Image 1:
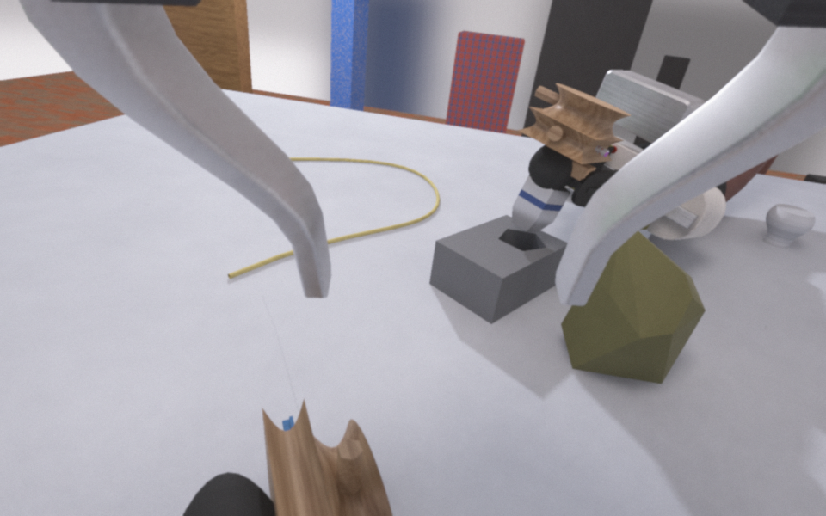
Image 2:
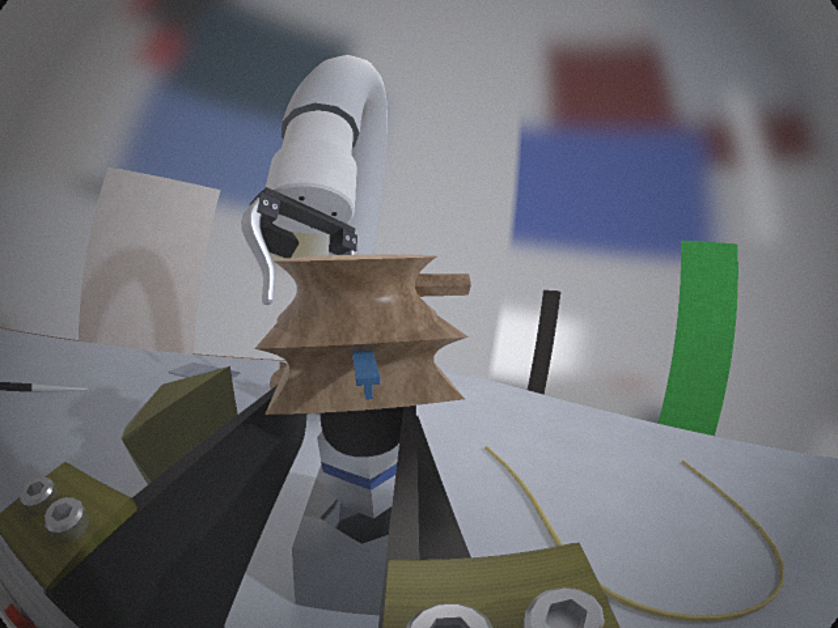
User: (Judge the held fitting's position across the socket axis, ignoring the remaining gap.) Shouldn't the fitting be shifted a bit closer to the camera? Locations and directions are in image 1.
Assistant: Yes
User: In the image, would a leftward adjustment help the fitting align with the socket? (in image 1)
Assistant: No
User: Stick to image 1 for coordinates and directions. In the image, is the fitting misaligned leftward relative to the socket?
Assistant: Yes
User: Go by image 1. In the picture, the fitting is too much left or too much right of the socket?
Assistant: Too much left
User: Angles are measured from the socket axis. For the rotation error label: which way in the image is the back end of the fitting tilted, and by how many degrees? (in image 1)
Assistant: Right, 14°
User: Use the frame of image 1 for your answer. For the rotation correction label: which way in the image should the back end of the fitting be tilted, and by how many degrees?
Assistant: Left, 14°
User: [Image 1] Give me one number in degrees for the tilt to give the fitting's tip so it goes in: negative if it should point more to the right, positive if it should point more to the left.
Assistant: -14°
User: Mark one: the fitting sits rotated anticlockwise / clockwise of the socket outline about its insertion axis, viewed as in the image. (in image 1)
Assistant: anticlockwise
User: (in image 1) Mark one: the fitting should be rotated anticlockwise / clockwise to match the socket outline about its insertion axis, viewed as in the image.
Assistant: clockwise
